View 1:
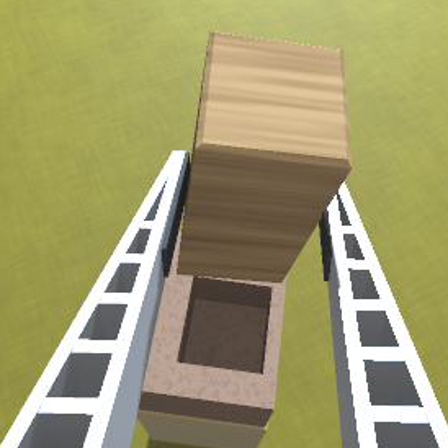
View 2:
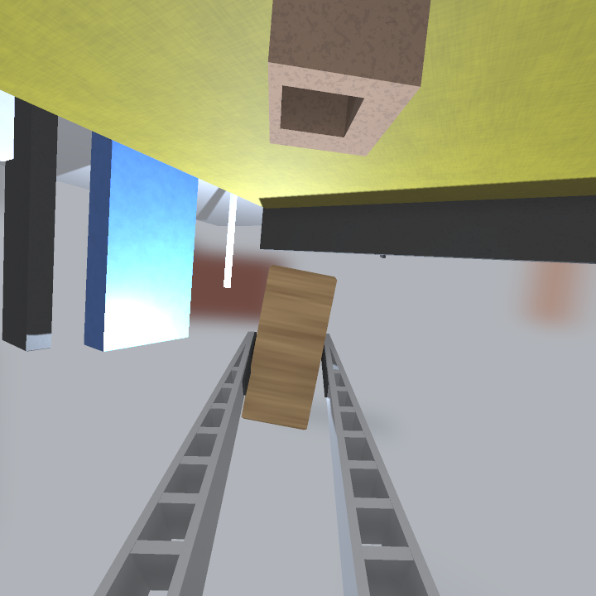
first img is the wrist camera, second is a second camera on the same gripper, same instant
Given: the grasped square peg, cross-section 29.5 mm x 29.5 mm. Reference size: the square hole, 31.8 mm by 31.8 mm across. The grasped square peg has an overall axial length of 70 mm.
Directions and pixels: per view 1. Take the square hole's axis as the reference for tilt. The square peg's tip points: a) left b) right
a

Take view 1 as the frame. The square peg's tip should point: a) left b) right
b

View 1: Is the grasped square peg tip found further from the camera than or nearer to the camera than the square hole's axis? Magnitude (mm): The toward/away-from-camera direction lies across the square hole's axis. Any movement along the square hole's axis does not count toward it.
7.7 mm further

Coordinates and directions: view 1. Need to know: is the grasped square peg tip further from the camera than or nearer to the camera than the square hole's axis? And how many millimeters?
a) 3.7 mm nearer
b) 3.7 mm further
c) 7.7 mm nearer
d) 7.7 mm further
d

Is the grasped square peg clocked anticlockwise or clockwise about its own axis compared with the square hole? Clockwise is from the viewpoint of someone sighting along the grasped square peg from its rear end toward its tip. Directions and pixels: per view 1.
anticlockwise

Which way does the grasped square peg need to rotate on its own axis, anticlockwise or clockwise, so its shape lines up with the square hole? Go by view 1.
clockwise
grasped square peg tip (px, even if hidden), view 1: (232, 230)
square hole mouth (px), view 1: (226, 322)
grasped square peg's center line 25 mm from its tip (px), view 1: (244, 192)
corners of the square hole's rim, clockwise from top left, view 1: (193, 276), (272, 287), (263, 374), (176, 362)
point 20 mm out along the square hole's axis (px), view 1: (227, 306)
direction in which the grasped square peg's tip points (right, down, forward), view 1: [-0.18, 0.60, 0.78]
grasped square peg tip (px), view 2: (303, 271)
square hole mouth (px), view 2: (317, 115)
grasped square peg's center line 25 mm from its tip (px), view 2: (293, 322)
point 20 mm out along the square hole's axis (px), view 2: (313, 162)
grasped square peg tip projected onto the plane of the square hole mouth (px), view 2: (316, 124)
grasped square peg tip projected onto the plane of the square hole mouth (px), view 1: (227, 302)

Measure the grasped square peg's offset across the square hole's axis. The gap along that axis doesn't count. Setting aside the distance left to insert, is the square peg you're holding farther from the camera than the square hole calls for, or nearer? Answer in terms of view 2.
Farther

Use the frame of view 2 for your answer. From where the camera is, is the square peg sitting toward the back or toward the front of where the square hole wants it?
back

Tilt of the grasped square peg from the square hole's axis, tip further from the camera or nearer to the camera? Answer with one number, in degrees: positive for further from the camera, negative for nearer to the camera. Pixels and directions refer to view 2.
1
